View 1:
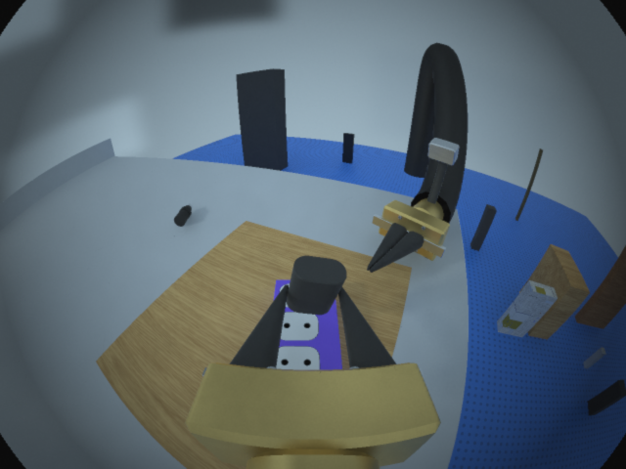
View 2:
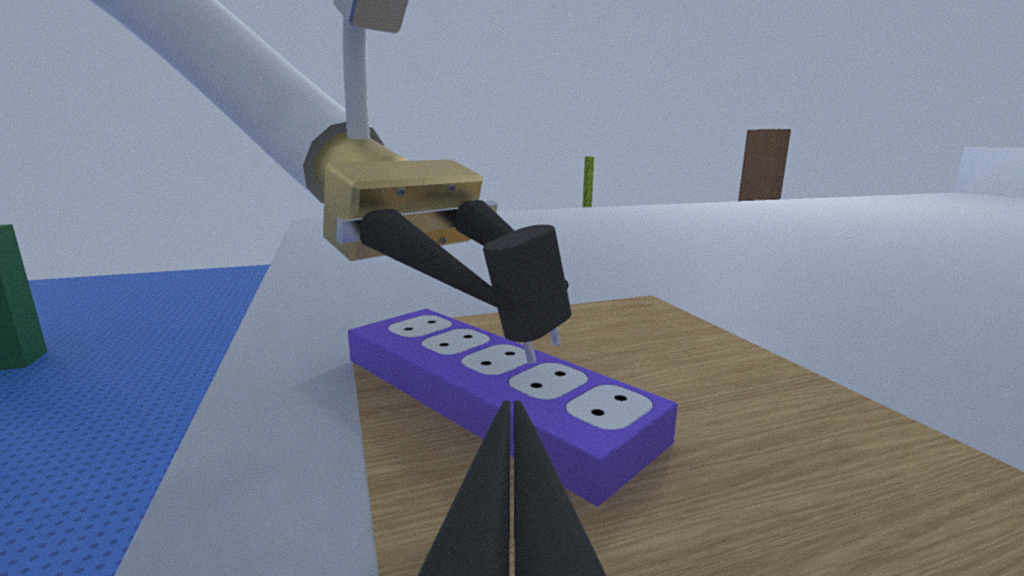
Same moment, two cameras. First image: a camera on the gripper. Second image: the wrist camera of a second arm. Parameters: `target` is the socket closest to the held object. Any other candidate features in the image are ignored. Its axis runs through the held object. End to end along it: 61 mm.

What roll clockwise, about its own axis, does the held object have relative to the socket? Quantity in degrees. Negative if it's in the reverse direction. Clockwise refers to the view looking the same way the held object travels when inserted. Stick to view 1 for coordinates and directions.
1
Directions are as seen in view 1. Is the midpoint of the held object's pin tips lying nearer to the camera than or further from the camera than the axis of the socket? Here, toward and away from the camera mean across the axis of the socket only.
further
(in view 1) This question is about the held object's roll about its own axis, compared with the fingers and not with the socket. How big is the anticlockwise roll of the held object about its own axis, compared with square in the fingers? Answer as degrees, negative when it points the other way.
-1
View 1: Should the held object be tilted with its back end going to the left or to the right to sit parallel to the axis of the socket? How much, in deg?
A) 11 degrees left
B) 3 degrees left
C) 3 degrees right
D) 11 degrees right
A
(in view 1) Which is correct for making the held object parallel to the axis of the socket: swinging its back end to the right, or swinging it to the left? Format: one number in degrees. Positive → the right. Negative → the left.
-11
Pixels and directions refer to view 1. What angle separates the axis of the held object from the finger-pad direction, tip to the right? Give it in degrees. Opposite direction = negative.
-11
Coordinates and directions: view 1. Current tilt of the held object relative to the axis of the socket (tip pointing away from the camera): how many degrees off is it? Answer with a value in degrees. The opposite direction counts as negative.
8
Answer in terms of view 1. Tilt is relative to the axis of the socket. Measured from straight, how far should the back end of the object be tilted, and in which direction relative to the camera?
8°, away from the camera
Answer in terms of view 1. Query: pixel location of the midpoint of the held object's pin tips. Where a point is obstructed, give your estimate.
[305, 310]
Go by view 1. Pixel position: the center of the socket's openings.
[297, 325]
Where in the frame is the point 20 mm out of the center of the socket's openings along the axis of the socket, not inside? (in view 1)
[295, 313]
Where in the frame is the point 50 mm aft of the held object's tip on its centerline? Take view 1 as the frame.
[317, 278]
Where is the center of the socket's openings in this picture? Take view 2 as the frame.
[548, 379]
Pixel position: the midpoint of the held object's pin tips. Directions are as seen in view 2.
[544, 353]
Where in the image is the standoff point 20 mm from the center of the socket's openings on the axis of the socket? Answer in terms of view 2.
[549, 343]
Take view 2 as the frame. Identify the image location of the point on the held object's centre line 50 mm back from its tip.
[523, 258]
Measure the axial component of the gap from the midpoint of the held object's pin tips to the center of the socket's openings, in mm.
19 mm
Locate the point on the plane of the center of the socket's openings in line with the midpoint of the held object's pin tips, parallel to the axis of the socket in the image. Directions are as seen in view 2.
[544, 387]
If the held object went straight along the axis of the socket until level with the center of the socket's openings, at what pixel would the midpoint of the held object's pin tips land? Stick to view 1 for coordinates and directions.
[306, 322]
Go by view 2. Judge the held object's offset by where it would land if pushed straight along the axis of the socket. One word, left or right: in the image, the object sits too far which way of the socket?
left
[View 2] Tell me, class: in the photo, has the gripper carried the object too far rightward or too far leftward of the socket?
It has carried it too far leftward.
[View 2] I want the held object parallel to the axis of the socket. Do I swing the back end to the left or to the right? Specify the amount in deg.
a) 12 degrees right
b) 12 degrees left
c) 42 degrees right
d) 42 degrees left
a
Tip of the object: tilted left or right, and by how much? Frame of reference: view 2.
Right by 12°
